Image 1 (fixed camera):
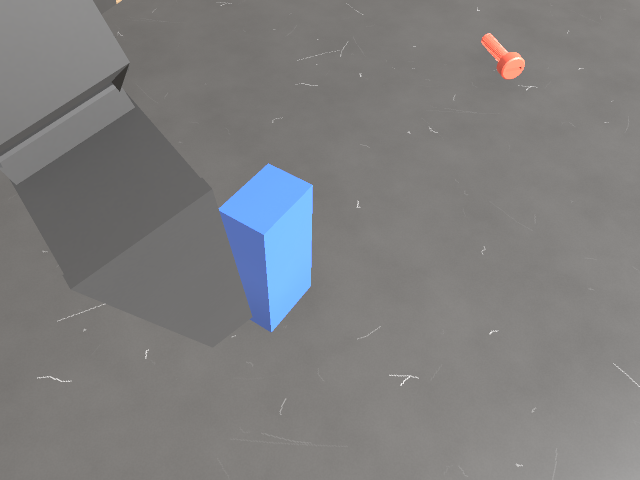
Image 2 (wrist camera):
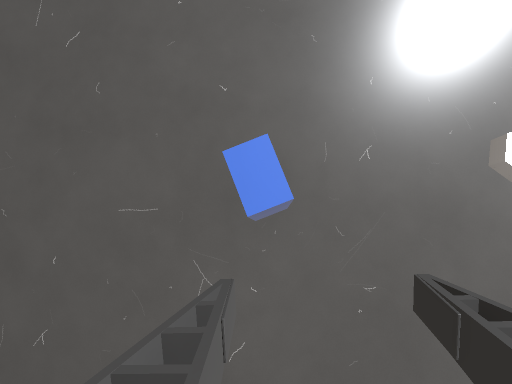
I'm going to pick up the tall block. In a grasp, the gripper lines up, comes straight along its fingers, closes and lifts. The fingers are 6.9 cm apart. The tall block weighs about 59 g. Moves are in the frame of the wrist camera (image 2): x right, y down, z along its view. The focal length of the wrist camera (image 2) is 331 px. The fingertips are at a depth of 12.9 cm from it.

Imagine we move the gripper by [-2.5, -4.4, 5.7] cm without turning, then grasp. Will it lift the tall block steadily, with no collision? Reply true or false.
true
